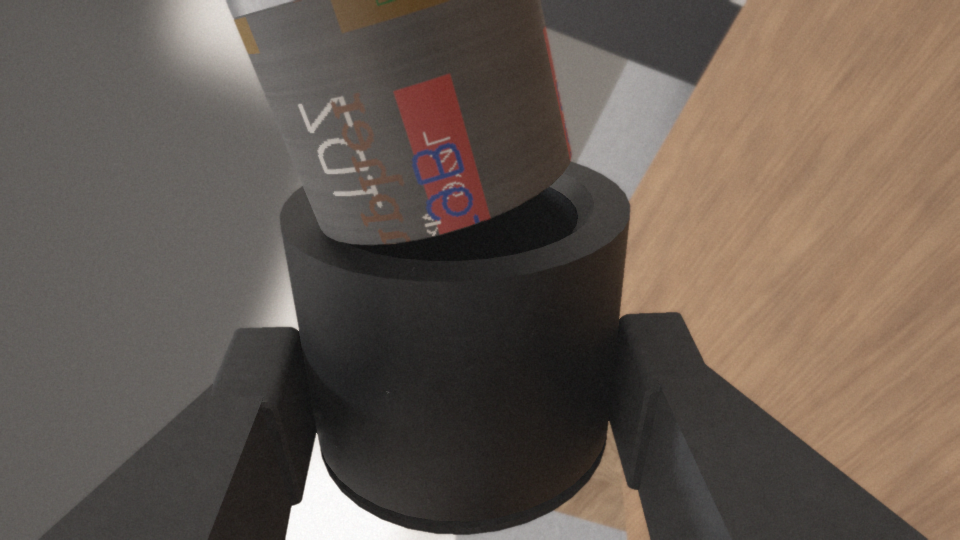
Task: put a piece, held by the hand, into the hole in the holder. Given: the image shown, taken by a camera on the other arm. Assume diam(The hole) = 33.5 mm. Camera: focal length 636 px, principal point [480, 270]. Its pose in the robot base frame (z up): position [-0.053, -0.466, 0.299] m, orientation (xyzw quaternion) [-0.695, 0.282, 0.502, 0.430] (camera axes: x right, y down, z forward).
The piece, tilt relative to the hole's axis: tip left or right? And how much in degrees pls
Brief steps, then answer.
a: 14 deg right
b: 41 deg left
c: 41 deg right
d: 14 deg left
Tip at [444, 184]
20 mm back along its center line: [395, 23]
If it were straight, that would be at [437, 17]
The difference has a component of 42.9 px left
At about 8.84 px/mm, that's 42.9 / 8.84 = 4.9 mm
Its back end leans asin(4.9 / 20) = 14° that way, so its tip points right
Answer: a
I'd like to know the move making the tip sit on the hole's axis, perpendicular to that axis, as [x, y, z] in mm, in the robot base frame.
[0.3, 4.9, -0.9]
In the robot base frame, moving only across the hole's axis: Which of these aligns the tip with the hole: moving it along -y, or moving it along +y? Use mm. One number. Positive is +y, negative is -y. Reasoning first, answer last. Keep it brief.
Move right ≈ 1.4 mm, along [0.35, 0.09, -0.93]
Move to the far side ≈ 4.7 mm, along [-0.03, 1.00, 0.09]
y: 1.4 × 0.09 + 4.7 × 1.0 = 4.8 mm
Answer: +4.8
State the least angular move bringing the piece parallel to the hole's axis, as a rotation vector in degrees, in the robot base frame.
[0, 14, 0]
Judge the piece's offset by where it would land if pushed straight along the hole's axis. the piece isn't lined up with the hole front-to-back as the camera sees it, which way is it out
forward, toward the camera
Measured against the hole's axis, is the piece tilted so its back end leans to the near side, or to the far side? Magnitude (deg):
Far side, 1 deg
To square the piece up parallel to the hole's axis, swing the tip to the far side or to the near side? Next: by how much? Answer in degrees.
Far side, 1 deg
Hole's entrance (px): [456, 198]
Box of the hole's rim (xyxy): [332, 160, 578, 252]
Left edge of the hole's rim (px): [333, 202]
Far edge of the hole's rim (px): [453, 160]
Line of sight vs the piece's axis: 72 deg
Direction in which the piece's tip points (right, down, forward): [0.26, 0.86, 0.45]
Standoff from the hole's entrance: 3.9 mm
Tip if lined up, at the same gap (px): [455, 171]
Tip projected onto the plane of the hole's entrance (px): [446, 212]
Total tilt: 14 deg
